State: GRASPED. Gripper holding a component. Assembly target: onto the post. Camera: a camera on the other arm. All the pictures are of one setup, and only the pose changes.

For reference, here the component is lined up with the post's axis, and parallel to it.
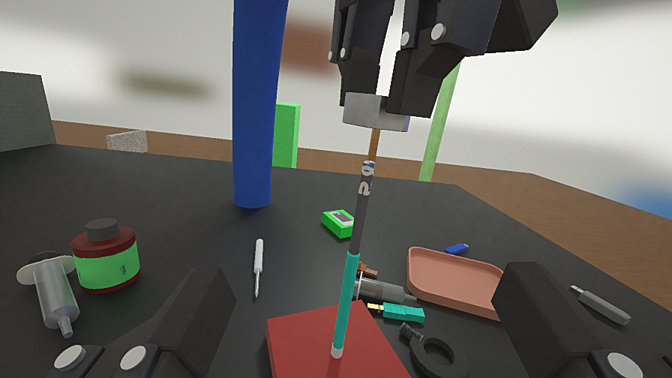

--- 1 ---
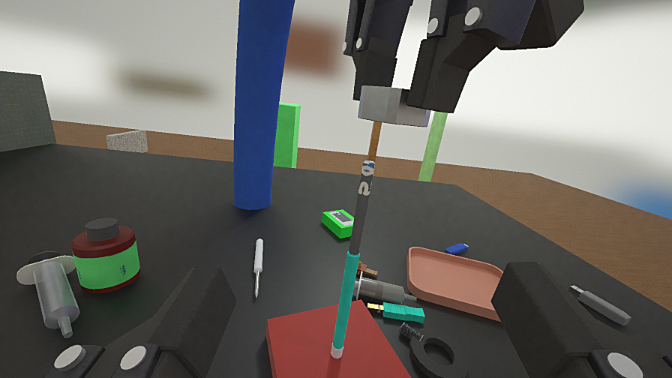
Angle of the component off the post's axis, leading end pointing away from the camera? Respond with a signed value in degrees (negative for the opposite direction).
1
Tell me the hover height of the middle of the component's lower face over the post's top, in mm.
21.9

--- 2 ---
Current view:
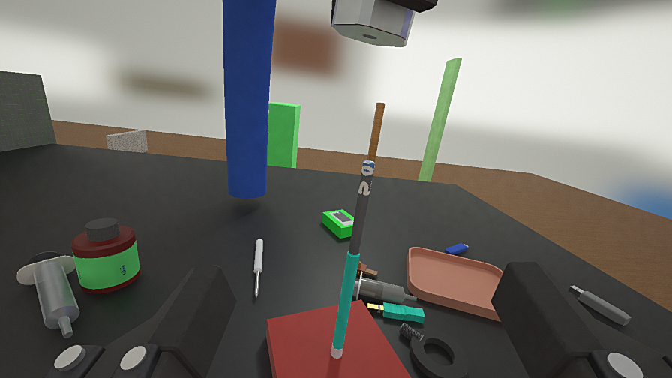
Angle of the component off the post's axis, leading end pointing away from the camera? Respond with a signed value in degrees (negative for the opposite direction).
2
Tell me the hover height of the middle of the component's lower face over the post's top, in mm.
56.1

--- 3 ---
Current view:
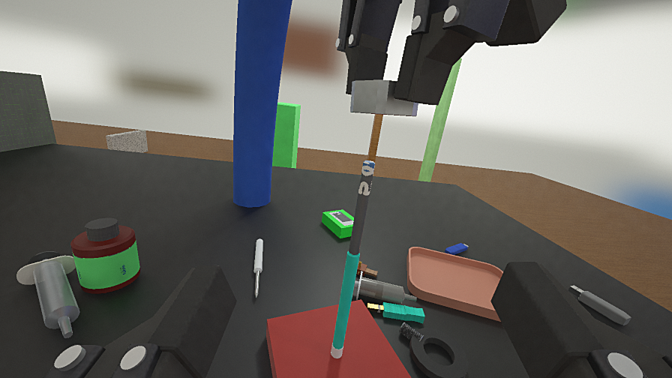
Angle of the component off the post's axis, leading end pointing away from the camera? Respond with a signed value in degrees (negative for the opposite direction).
-1
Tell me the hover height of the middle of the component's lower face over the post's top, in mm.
24.6

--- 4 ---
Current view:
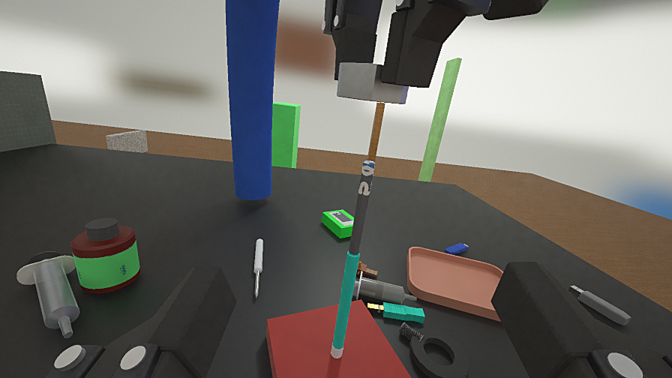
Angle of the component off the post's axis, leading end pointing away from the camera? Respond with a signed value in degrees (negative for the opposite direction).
3
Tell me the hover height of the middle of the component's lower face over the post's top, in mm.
30.5

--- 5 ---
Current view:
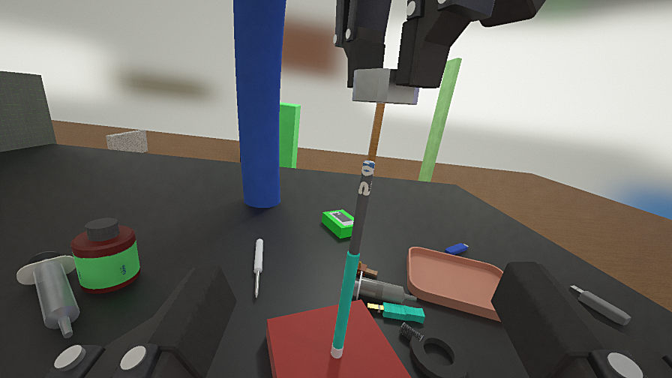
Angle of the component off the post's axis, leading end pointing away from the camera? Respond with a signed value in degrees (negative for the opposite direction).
1
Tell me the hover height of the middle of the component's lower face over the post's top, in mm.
30.1

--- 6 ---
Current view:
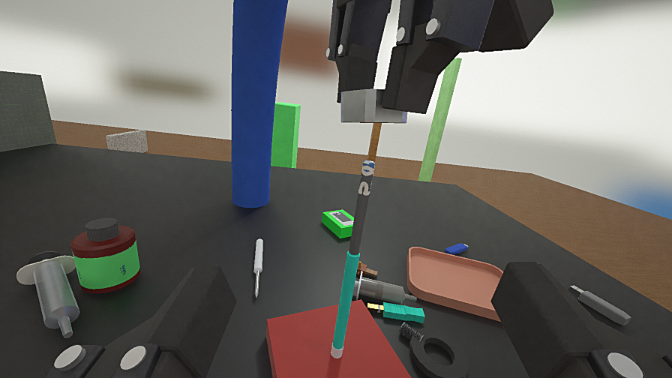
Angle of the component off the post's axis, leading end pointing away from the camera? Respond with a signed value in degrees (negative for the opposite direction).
-3
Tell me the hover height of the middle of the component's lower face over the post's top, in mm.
19.9

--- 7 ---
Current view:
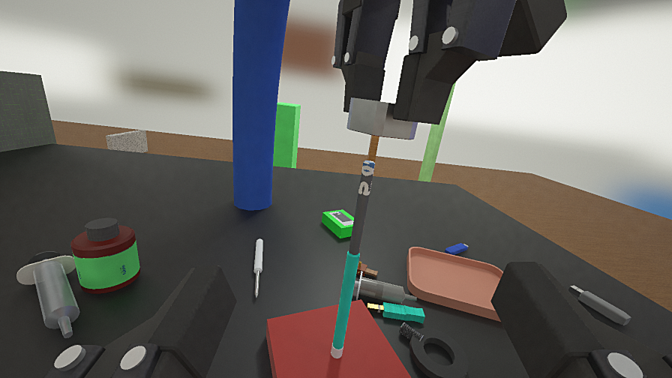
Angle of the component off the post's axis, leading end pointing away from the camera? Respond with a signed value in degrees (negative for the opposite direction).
1
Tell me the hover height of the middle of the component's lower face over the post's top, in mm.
16.0
